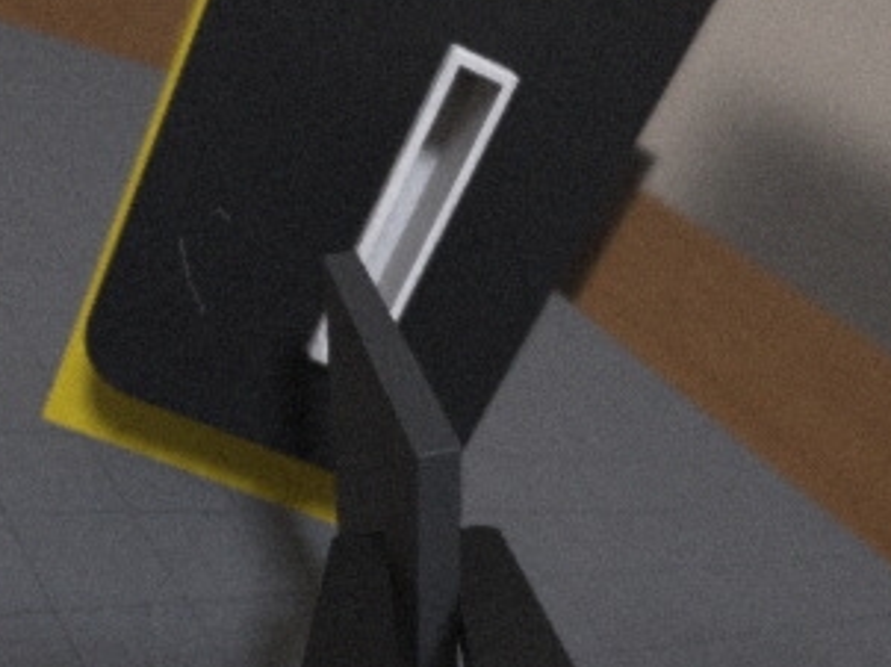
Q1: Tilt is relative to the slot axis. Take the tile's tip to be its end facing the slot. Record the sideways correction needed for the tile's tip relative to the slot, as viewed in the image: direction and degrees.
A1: Right, 10°
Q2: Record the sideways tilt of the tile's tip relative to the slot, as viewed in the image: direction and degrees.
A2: Left, 10°
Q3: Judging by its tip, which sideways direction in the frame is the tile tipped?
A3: Left
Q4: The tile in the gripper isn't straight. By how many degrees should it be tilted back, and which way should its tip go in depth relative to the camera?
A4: 6°, tip away from the camera
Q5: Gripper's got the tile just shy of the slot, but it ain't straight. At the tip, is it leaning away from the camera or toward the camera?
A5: Toward
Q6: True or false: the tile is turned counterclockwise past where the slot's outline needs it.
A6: True
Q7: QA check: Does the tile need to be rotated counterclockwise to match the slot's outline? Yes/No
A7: No
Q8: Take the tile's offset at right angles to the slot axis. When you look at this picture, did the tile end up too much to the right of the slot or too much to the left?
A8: left
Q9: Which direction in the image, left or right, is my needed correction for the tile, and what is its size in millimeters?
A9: Right, 11.4 mm
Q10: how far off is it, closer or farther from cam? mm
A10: farther, 17.1 mm
